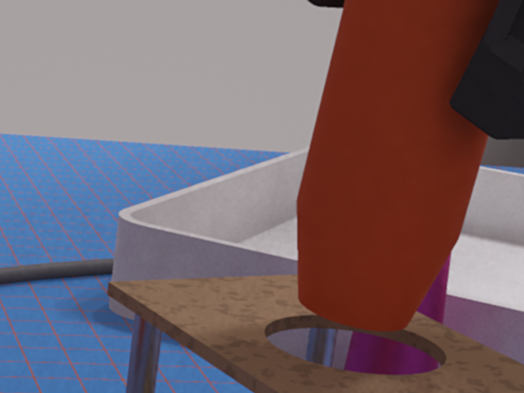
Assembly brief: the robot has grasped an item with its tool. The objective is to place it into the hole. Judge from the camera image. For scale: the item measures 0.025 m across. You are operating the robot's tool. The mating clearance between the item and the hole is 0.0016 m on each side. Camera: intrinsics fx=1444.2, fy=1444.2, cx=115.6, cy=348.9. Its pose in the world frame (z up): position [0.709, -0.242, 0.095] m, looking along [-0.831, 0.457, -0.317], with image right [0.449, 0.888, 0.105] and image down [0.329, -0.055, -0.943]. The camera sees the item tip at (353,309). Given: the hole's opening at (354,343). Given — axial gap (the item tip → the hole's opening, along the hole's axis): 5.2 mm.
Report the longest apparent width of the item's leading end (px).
114 px
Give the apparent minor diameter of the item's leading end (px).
33 px
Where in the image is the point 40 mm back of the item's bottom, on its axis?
(420,53)
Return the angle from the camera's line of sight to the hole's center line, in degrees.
73.1 degrees
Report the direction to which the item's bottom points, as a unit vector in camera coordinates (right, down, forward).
[-0.19, 0.92, 0.36]
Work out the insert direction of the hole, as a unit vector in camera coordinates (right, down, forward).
[-0.10, 0.94, 0.32]
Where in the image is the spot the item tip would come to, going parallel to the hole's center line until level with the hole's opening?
(347,341)
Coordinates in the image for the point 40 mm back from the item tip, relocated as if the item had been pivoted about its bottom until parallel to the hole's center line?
(395,48)
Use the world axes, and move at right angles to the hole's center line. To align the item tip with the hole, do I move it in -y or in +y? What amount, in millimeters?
0 mm
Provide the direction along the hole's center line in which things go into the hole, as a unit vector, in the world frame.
[0.00, 0.00, -1.00]
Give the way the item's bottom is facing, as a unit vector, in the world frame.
[-0.08, -0.05, -1.00]
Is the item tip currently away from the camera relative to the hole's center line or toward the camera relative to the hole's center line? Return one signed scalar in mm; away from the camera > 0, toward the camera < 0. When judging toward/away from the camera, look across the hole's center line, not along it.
1
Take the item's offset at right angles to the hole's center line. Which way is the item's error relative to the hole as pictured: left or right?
Left
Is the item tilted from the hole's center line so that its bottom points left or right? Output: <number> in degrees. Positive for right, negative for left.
-5.2
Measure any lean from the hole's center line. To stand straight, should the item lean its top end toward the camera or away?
away
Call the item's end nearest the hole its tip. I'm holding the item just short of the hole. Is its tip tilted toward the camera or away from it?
Away from the camera.
